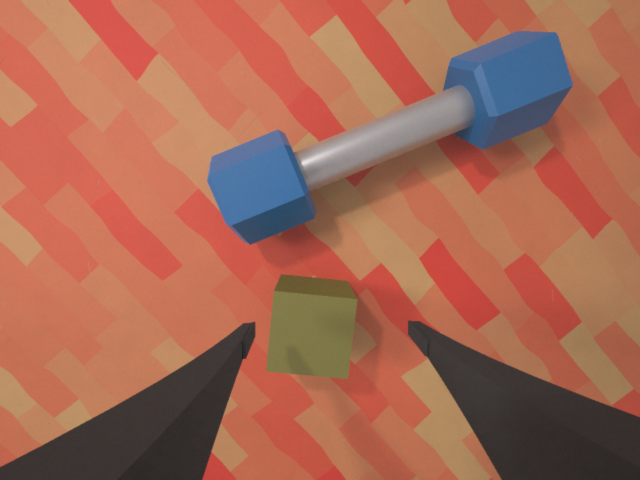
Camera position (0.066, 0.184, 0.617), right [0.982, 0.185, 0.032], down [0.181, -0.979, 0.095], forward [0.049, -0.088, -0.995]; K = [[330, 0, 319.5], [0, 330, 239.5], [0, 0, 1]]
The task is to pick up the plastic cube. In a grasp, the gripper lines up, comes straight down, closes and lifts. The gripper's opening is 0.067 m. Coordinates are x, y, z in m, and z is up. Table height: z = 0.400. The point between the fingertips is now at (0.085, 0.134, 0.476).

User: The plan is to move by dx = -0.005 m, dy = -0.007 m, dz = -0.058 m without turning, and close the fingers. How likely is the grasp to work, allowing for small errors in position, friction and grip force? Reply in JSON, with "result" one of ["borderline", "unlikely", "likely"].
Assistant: {"result": "likely"}

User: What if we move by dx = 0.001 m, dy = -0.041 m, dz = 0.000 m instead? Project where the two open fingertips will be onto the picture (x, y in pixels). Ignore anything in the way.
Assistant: (243, 416) and (391, 413)

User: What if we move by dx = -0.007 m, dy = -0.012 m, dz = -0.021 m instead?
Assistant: (244, 334) and (376, 332)
